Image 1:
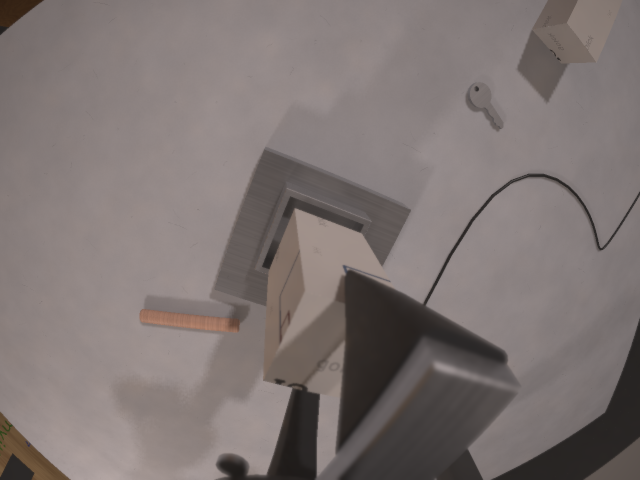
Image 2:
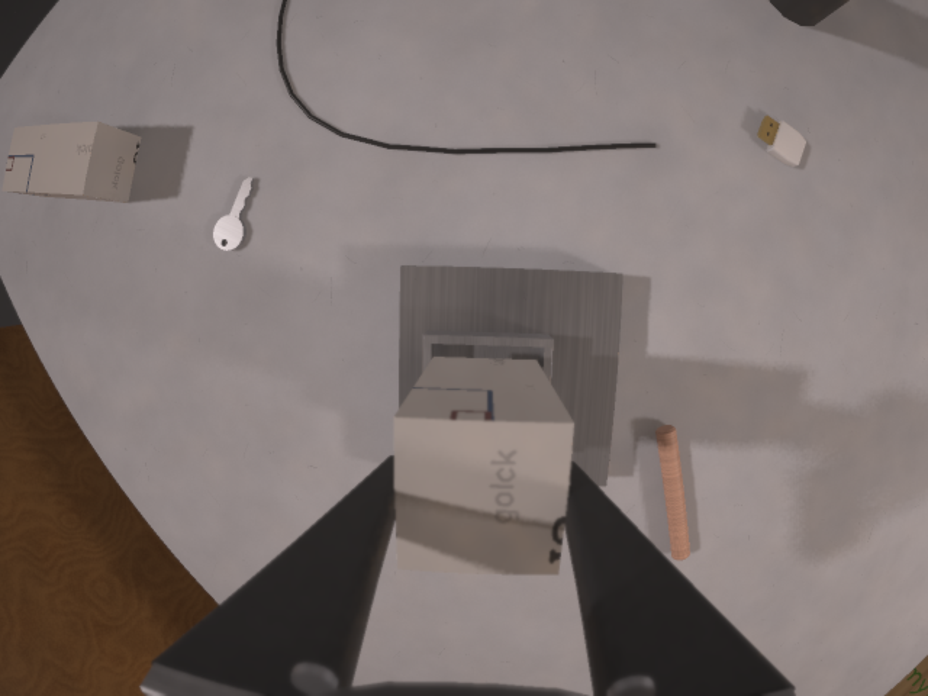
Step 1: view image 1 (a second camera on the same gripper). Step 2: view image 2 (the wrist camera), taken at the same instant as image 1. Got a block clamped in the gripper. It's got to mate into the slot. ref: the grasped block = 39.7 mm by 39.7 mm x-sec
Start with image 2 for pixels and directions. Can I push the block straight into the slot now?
Yes. It's lined up and straight, so guide it straight in.
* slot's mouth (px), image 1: (312, 246)
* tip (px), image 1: (314, 252)
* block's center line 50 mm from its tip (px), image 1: (325, 301)
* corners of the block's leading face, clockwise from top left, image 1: (294, 208), (361, 233), (332, 292), (268, 271)
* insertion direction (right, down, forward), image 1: [-0.12, -0.36, 0.93]
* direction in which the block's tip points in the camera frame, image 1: [-0.12, -0.36, 0.93]
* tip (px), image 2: (483, 408)
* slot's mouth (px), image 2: (486, 400)
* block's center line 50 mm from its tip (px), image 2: (482, 451)
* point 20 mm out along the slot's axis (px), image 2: (485, 413)
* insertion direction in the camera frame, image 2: [0.03, -0.12, 0.99]
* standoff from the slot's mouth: 12.1 mm
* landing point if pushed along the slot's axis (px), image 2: (483, 400)
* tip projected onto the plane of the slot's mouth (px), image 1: (312, 244)

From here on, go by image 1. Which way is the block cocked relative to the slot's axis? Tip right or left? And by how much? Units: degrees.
right, 0.4°
